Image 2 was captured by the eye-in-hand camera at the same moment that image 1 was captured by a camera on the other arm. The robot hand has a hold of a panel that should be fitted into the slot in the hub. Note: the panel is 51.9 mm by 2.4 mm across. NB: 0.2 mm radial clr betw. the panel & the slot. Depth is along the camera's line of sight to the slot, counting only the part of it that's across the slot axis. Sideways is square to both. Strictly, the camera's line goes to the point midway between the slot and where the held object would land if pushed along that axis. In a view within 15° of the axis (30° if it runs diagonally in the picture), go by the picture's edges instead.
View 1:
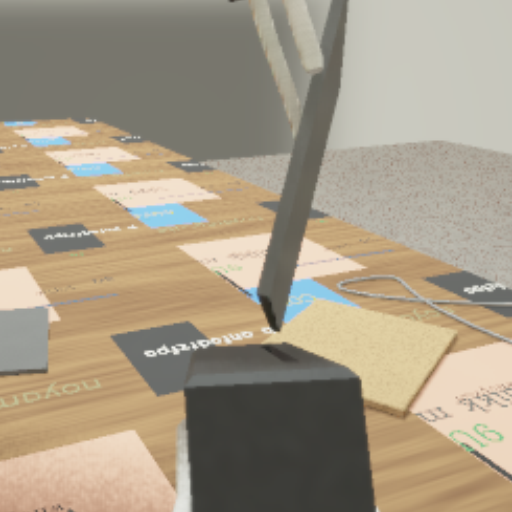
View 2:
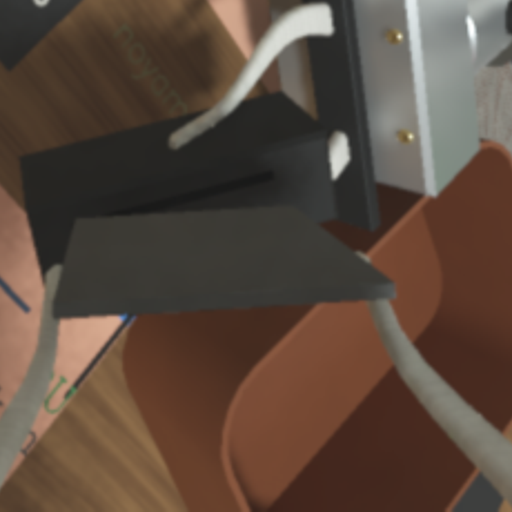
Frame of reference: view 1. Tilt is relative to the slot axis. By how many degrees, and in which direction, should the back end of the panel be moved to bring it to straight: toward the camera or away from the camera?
8°, toward the camera
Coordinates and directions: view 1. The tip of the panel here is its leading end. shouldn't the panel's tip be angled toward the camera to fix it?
no
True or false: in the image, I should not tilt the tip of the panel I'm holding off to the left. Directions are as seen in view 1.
True
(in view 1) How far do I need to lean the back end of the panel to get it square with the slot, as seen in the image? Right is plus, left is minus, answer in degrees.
-19°
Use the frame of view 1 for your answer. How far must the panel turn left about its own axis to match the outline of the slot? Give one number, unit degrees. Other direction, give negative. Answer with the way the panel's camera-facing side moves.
-9
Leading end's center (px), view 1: x=270, y=316
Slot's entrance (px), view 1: x=276, y=352
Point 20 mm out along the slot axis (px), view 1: x=267, y=253
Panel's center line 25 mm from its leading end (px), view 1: x=298, y=203
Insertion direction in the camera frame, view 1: [0.06, 0.97, -0.22]
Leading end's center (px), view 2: x=184, y=217
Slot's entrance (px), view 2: x=175, y=200
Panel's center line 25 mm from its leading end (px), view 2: x=195, y=240
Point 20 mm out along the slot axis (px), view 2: x=197, y=244
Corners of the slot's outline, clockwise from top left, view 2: x=71, y=223, x=273, y=169, x=275, y=179, x=73, y=233
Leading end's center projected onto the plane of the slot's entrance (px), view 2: x=177, y=202
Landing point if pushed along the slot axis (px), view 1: x=273, y=352
